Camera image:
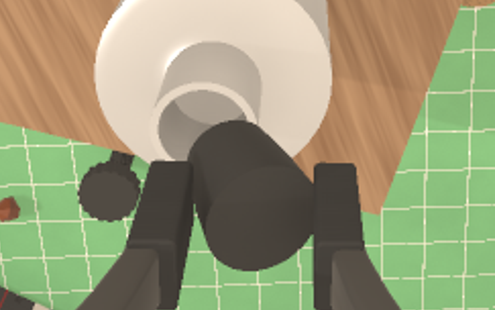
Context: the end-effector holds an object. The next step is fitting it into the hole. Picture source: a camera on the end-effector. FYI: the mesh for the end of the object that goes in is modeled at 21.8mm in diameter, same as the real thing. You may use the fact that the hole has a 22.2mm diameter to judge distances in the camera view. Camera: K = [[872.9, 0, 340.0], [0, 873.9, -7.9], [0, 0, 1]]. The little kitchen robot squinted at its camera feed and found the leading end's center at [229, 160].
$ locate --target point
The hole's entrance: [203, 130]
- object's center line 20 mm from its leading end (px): [258, 210]
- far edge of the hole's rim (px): [197, 169]
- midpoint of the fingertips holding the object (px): [253, 192]
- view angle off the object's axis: 34°
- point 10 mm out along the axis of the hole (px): [199, 152]
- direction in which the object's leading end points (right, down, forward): [-0.39, -0.32, 0.86]
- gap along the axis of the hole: 25.6 mm
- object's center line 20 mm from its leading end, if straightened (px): [222, 214]
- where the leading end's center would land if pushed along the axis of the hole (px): [237, 104]
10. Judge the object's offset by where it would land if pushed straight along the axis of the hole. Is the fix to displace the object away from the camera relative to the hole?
Yes
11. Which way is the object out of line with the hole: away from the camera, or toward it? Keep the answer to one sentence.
It is out of line toward the camera.
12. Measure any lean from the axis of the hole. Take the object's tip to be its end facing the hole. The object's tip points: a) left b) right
a
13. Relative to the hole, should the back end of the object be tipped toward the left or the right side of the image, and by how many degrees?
Toward the left side, 20 degrees
